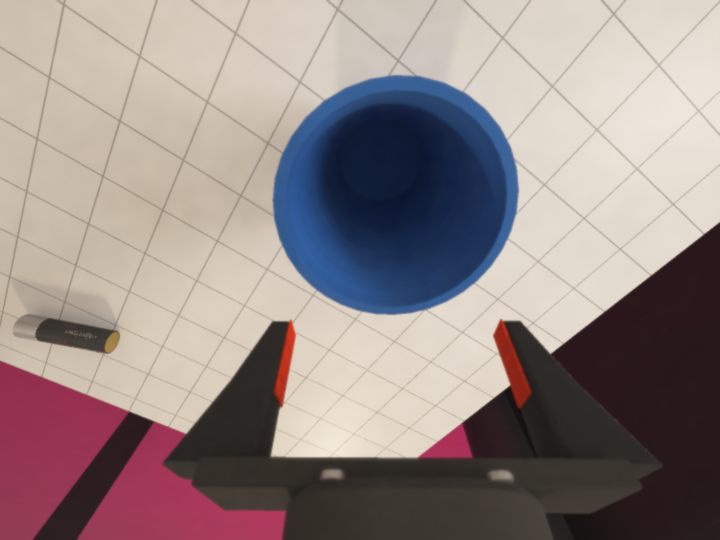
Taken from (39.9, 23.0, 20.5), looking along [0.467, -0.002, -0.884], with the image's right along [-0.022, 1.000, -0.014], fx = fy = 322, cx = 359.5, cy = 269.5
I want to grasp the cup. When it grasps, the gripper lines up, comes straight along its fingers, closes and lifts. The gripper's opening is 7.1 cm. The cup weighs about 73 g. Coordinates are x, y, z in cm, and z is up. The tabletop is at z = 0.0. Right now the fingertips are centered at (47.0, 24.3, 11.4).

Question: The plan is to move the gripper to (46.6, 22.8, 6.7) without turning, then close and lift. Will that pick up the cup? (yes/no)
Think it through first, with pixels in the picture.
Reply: Open fingertips: (282, 259) and (431, 258)
Their height above the table: 6.7 cm
Way in: clear.
The fingers overlap it by 3.1 cm from their tips.
They only catch its edge, so the first finger pushes it aside.
Answer: no
